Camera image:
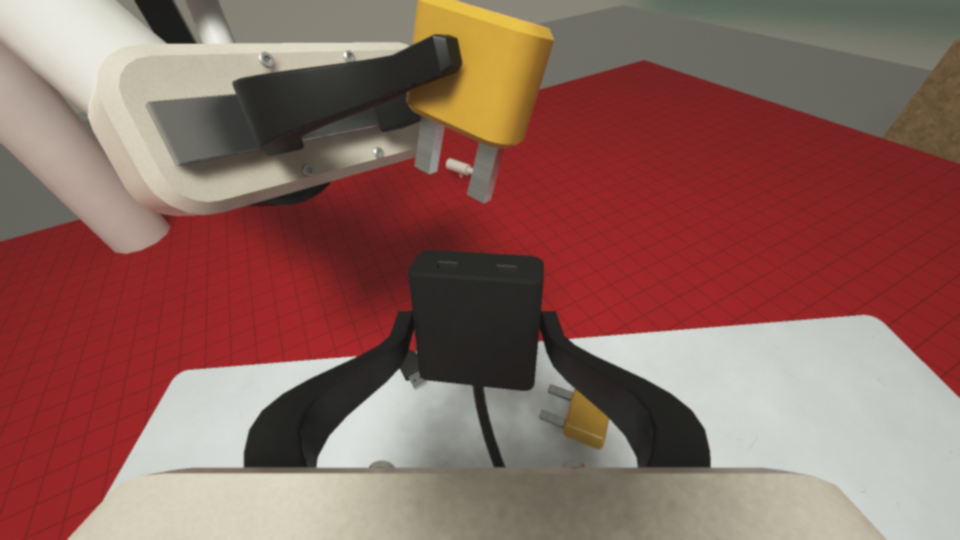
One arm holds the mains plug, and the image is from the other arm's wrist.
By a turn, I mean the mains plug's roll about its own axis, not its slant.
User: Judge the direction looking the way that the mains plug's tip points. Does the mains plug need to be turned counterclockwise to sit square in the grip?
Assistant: No
